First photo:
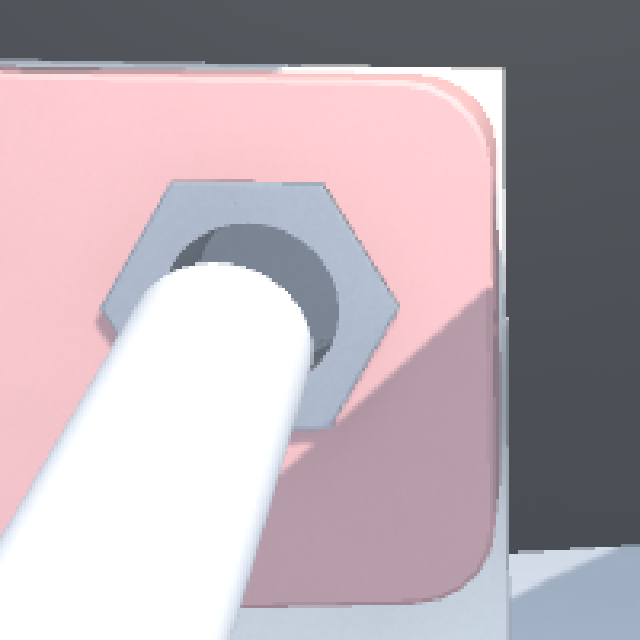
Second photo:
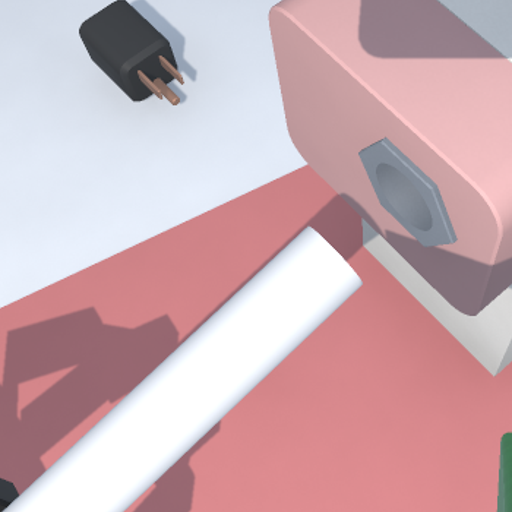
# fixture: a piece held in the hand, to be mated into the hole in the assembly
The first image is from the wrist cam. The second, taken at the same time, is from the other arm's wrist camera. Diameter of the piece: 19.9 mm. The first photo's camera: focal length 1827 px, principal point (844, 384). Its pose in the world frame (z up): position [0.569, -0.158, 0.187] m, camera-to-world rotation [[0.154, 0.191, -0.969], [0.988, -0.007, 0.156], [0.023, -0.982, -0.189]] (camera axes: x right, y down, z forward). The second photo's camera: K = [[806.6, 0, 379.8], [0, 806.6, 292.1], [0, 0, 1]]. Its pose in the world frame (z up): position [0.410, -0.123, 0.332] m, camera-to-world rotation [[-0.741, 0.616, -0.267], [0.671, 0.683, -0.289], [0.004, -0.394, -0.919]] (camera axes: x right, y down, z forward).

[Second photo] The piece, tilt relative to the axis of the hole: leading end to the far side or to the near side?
near side

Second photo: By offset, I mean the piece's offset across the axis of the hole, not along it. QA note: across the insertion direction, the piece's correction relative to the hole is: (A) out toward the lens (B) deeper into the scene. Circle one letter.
A

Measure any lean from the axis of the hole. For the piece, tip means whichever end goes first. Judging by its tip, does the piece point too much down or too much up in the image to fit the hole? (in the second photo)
up

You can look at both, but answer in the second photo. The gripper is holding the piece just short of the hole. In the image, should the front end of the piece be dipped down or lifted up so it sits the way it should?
down

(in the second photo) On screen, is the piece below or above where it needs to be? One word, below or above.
below

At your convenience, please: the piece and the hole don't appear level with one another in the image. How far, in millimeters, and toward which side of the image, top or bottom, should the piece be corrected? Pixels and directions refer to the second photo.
Toward the top, 0.6 mm
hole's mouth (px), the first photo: (250, 308)
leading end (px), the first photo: (220, 347)
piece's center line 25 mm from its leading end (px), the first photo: (182, 436)
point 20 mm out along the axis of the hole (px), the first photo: (222, 335)
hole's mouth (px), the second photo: (403, 197)
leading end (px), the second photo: (335, 255)
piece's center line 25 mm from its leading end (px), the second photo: (262, 324)
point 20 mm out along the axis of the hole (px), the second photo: (345, 244)
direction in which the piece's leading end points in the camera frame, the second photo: [0.72, -0.69, 0.09]
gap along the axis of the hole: 23.5 mm
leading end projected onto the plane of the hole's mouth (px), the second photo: (404, 200)
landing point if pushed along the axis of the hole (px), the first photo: (253, 315)
